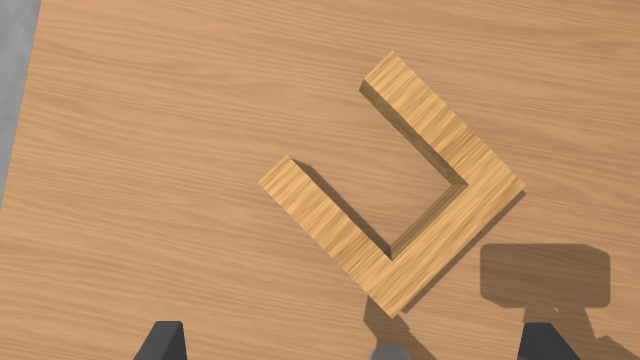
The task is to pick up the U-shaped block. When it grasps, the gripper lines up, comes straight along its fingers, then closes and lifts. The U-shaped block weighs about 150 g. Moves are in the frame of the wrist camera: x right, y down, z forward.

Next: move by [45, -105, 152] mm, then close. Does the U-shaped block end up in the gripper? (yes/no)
yes

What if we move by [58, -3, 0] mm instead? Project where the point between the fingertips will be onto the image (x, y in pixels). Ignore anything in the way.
[556, 342]

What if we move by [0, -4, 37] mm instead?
[344, 300]
